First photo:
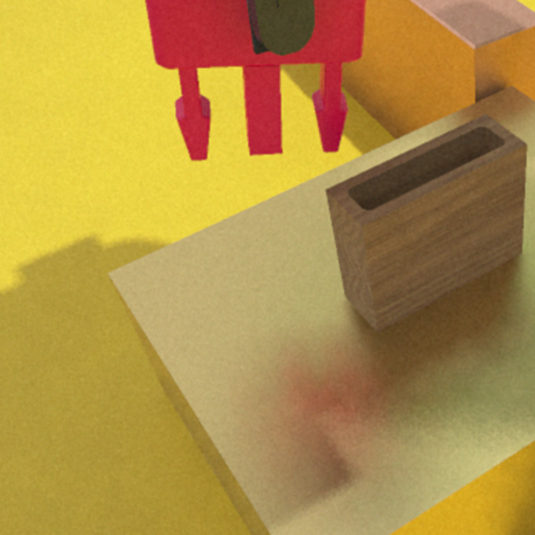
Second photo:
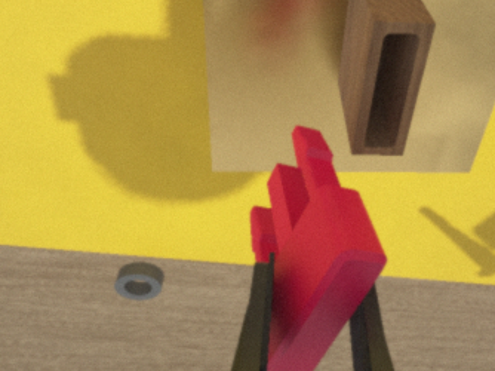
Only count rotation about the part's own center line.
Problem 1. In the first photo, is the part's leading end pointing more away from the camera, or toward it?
away
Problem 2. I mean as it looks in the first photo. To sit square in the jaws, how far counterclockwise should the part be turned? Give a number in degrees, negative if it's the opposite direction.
22
